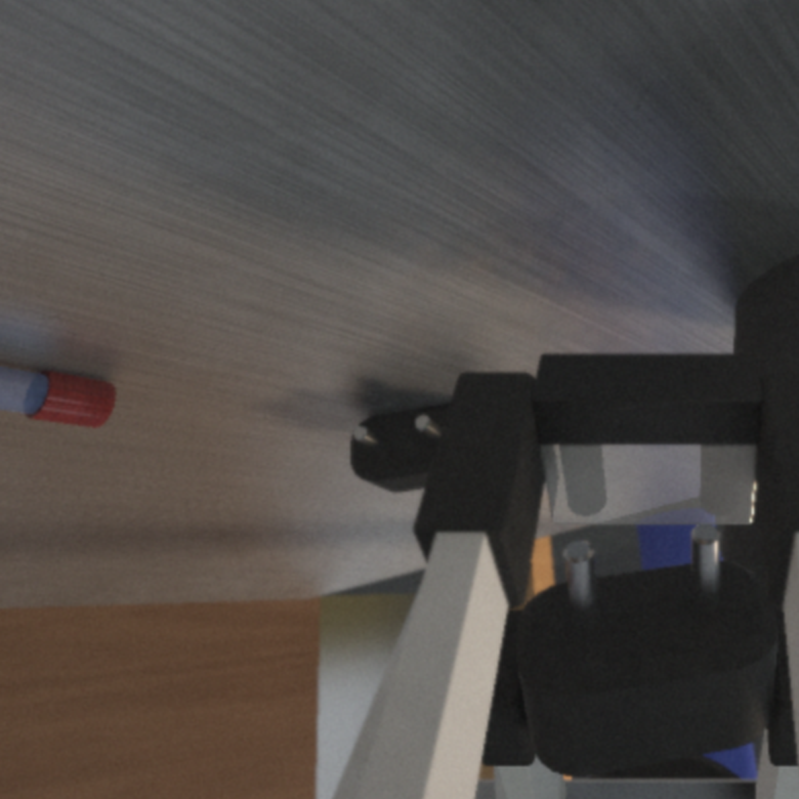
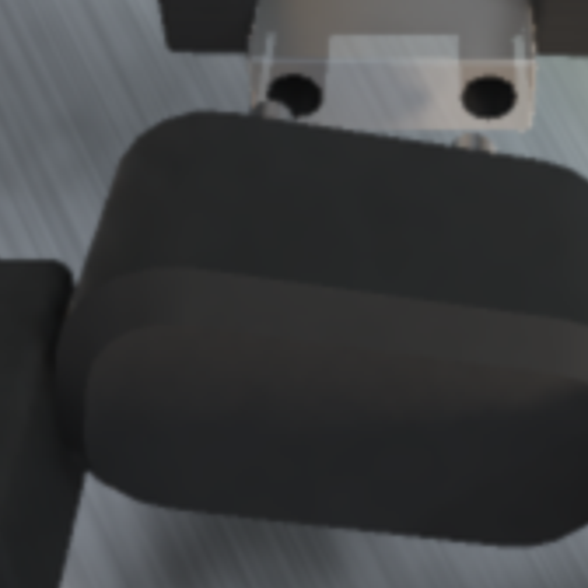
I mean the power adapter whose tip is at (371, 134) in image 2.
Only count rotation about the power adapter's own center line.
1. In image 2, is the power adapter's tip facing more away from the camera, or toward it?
Away
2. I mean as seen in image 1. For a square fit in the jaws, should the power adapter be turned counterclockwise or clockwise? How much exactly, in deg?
Clockwise, 10 degrees
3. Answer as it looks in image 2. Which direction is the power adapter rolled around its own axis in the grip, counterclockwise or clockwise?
Clockwise
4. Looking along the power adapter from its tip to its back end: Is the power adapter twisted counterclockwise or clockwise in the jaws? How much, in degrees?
Counterclockwise, 10 degrees
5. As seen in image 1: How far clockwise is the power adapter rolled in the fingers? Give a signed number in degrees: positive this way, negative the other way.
-10
